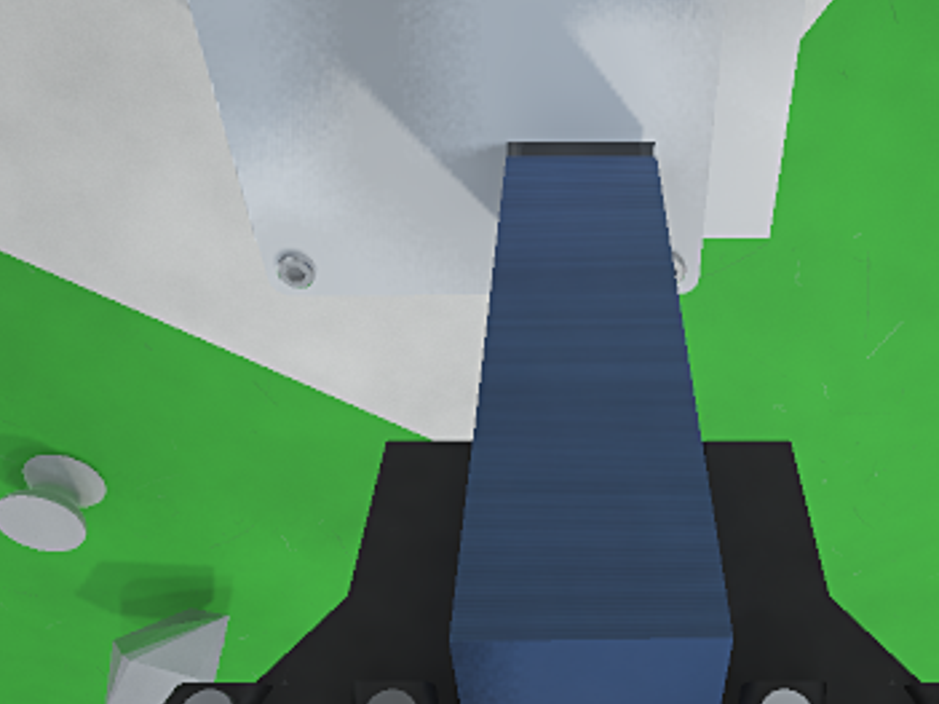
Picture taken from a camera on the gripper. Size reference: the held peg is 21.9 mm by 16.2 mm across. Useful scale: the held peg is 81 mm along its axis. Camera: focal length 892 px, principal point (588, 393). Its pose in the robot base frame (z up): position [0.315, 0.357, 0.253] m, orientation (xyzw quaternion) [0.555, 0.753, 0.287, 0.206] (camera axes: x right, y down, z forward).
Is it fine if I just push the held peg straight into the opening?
Yes. It's lined up and straight, so guide it straight in.
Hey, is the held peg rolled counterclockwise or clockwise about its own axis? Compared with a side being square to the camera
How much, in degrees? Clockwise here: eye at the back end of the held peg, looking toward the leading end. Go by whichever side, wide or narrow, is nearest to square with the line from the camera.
clockwise, 0.7 deg
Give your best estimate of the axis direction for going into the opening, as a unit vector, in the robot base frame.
[0.00, 0.00, -1.00]
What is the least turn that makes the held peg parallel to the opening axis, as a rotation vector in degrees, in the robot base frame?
[0, 0, 0]
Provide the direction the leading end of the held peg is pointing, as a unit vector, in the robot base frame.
[0.00, -0.01, -1.00]
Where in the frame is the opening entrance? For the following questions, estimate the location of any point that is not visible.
(581, 191)
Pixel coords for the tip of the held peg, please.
(581, 206)
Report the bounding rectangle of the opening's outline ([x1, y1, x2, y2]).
[506, 141, 655, 237]
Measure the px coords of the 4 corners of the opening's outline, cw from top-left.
(506, 142), (655, 141), (650, 236), (512, 237)
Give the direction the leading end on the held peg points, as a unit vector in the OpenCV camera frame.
[-0.02, -0.66, 0.75]
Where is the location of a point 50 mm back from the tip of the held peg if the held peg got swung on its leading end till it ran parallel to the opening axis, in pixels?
(582, 436)
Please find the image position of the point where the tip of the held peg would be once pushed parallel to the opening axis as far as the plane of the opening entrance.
(581, 190)
